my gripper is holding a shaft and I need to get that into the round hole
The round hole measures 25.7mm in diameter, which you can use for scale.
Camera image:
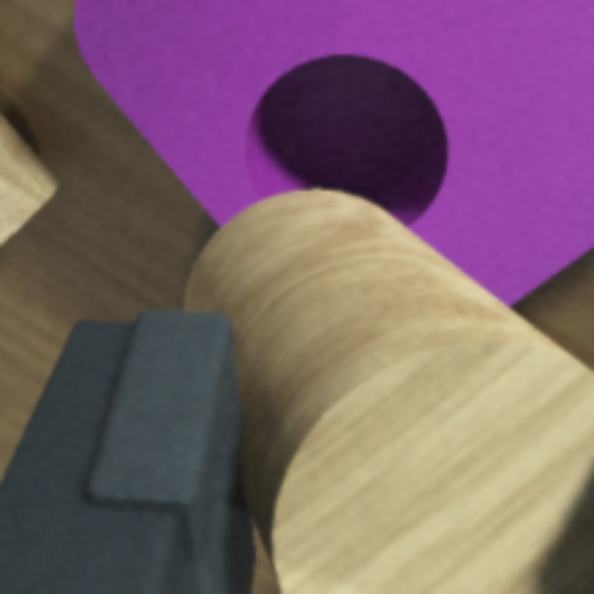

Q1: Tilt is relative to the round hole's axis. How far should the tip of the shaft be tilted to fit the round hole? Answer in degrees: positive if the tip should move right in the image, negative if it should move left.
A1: +13°

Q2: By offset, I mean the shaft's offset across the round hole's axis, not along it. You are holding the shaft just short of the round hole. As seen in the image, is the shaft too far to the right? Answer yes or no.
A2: No

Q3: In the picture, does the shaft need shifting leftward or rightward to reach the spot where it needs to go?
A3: It needs shifting rightward.

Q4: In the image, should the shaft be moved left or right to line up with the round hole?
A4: Right

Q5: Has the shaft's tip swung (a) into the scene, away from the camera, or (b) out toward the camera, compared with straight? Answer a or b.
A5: a

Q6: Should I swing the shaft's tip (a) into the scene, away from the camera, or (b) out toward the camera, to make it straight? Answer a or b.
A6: b

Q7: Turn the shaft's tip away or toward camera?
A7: toward
